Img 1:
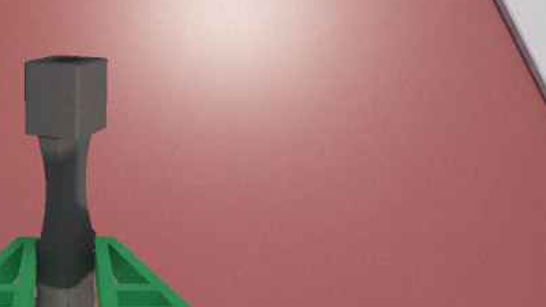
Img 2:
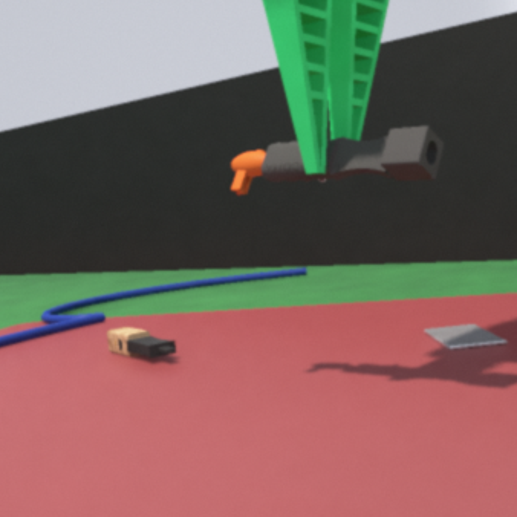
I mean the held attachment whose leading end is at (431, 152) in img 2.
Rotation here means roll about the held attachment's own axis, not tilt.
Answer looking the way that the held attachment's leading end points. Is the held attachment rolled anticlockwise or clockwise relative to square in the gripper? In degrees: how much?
anticlockwise, 27°

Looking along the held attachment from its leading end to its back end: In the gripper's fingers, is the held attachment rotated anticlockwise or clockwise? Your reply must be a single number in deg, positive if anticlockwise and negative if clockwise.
-27
